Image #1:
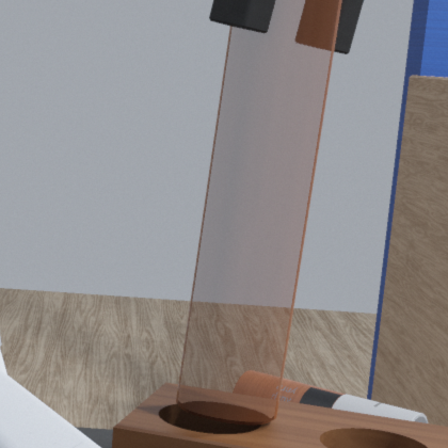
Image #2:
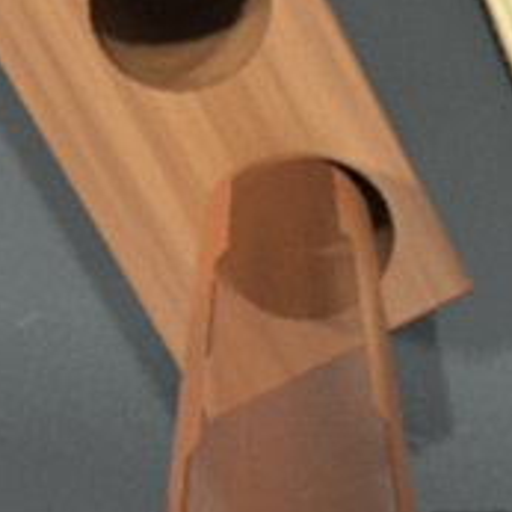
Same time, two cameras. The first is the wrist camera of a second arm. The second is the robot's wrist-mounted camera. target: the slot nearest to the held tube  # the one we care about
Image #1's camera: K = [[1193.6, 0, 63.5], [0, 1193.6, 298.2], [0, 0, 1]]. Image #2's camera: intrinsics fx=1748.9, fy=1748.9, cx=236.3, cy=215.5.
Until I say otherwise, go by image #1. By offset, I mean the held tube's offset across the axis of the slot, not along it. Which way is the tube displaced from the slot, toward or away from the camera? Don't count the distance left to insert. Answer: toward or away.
away
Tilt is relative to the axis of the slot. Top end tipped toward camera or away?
away
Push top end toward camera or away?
toward
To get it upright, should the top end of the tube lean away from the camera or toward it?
toward
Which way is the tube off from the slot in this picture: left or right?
right
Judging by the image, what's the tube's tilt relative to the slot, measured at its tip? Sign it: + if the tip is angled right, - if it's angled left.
-3°
